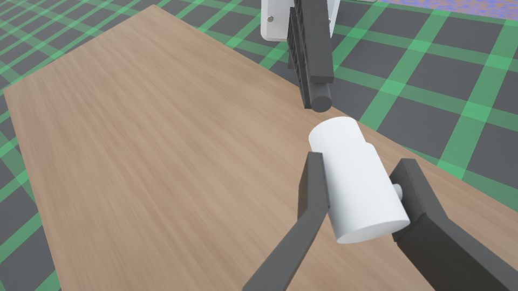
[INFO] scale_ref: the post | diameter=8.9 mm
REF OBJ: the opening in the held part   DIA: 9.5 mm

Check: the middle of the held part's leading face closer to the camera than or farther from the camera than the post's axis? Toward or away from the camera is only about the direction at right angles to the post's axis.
farther
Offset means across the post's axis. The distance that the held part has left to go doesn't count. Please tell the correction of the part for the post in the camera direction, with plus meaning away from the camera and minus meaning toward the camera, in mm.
-3.0 mm
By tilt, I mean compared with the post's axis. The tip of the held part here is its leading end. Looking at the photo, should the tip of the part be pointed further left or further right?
It should be pointed further right.
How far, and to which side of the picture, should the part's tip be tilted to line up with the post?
9° to the right
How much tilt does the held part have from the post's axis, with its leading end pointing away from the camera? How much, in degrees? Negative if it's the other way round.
-14
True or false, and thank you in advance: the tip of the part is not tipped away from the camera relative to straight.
True
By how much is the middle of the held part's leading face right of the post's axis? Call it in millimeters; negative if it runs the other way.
2.2
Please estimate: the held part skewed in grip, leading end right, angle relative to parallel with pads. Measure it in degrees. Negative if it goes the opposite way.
-13
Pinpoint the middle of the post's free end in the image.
(321, 104)
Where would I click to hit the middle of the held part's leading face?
(332, 131)
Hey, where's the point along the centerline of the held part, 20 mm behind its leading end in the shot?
(350, 176)
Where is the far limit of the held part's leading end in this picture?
(333, 143)
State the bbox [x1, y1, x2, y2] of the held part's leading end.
[308, 116, 356, 145]
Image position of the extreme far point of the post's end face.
(322, 112)
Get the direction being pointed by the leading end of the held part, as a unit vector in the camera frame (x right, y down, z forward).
[-0.18, -0.83, 0.53]
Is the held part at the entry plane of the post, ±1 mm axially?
no
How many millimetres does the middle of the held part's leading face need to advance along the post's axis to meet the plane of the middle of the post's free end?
14.3 mm
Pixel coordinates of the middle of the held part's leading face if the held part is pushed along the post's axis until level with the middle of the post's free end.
(327, 108)
